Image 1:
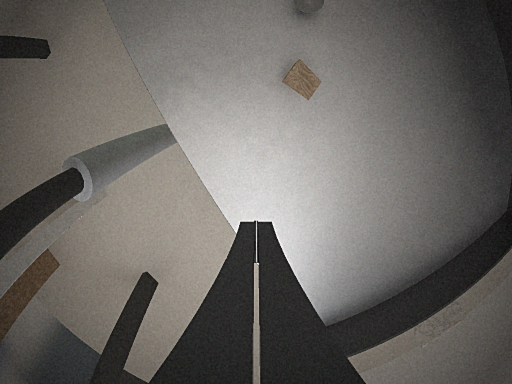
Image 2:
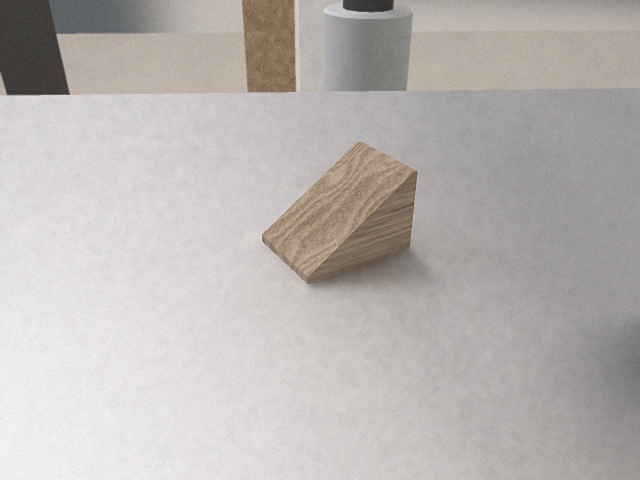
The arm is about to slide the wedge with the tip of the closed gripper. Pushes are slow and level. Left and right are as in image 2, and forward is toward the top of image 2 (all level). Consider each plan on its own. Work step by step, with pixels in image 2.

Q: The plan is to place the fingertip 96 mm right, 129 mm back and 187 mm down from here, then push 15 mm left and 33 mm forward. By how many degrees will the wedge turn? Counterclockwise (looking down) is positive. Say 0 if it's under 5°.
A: Center of mass: [349, 214]
Path: [445, 231] to [386, 184]
Looking along the push, its line passes 11 mm right of the center of mass.
Pushing on the right turns it counterclockwise.
Answer: 32

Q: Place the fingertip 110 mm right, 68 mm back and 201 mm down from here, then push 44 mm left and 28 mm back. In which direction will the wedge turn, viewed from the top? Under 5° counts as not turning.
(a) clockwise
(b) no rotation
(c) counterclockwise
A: Center of mass: [349, 214]
Path: [446, 187] to [345, 219]
The line of the push goes through the center of mass.
That leaves almost no lever to turn it.
Answer: b
